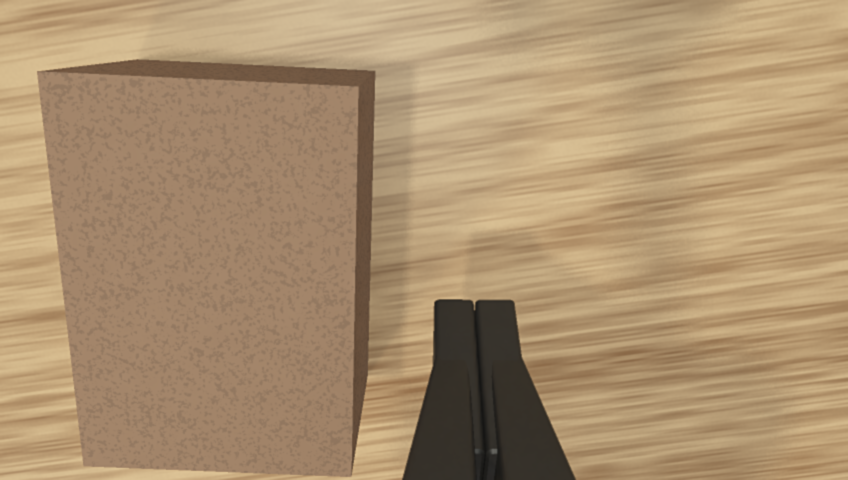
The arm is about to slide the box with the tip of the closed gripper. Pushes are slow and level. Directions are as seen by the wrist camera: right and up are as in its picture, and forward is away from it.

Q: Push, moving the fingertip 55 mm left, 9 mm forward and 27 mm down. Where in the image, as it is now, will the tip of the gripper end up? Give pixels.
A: (215, 453)

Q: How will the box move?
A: It slides, and turns clockwise by about 40° (seen from above).

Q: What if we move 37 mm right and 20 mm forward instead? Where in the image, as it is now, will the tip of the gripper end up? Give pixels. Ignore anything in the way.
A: (623, 320)

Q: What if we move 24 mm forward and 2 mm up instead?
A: (465, 309)
